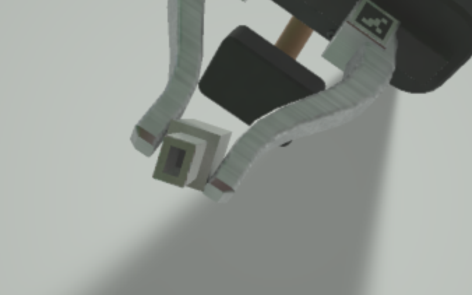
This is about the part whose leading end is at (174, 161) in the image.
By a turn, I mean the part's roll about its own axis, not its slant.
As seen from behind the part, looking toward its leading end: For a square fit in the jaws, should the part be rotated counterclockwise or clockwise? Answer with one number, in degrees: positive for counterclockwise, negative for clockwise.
+16.0
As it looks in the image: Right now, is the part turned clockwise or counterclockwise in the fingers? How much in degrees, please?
counterclockwise, 16.0°
